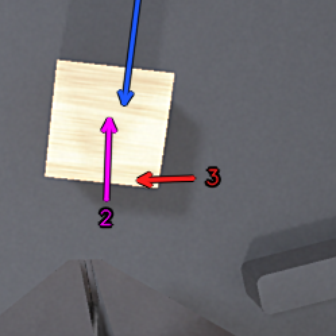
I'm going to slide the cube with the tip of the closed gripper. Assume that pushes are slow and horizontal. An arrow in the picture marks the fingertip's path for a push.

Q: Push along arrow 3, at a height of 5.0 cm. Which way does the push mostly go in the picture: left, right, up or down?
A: left

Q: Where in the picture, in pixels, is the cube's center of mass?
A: [102, 122]

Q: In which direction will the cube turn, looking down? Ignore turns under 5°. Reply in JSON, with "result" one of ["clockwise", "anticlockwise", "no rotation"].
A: {"result": "clockwise"}
